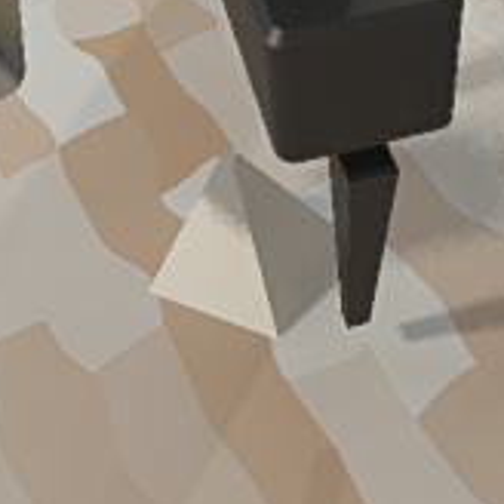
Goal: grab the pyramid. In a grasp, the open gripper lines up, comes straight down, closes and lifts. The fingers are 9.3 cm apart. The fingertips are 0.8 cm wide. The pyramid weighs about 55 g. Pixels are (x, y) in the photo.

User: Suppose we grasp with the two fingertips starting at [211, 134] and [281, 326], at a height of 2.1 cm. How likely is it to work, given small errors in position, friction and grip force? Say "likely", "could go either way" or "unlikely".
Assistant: could go either way
